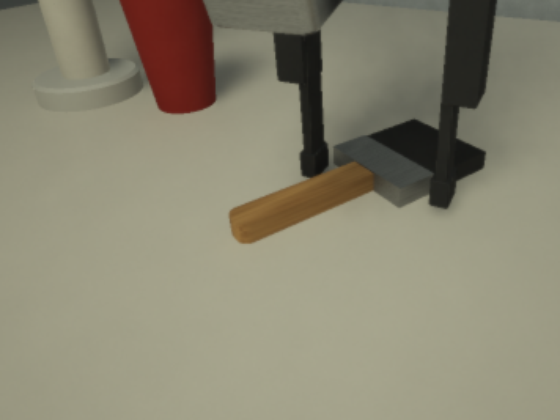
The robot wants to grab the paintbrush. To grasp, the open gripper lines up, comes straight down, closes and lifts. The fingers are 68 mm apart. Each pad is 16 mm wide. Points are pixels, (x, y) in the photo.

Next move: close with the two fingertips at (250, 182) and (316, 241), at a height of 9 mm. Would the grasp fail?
No.
